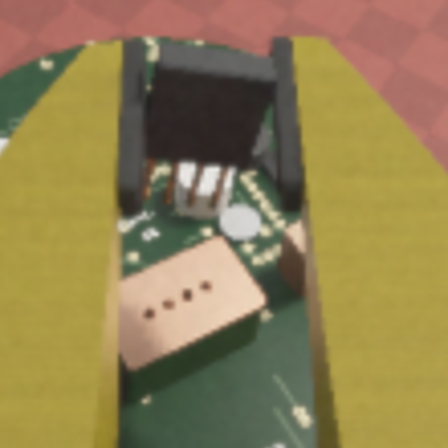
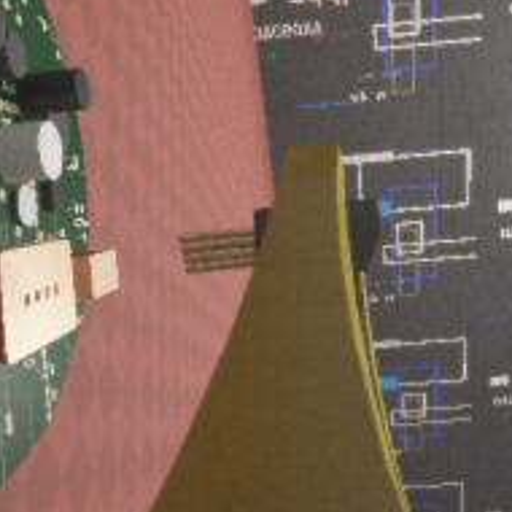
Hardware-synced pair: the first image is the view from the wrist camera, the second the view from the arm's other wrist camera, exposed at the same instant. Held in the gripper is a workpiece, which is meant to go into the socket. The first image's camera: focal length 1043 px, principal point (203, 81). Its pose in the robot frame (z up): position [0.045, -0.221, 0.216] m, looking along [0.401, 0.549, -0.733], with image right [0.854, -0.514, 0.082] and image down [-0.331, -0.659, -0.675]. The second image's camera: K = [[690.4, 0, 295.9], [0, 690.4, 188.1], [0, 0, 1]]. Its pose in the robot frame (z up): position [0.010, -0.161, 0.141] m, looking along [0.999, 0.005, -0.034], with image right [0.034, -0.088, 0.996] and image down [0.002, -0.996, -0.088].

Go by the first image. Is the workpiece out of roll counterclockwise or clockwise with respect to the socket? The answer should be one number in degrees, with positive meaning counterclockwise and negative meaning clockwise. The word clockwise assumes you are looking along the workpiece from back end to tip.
-30
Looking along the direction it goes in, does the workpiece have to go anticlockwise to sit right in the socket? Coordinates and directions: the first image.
Yes
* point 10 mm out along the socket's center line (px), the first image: (184, 251)
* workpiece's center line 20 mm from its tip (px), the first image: (216, 67)
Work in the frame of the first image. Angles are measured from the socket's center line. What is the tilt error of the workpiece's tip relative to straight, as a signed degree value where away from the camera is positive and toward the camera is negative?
-5°
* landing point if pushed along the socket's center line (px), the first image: (169, 279)
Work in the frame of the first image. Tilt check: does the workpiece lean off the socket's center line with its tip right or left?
left
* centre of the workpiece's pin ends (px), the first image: (178, 202)
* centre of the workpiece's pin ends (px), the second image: (182, 255)
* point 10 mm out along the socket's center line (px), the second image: (134, 286)
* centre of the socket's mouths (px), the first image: (178, 299)
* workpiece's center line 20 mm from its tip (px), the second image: (365, 237)
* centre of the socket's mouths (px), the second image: (42, 294)
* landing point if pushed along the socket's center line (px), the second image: (42, 267)
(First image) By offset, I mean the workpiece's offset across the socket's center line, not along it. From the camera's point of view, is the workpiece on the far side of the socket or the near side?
The far side
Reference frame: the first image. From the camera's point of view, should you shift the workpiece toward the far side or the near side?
The near side
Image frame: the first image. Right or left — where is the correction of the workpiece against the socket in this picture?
Right
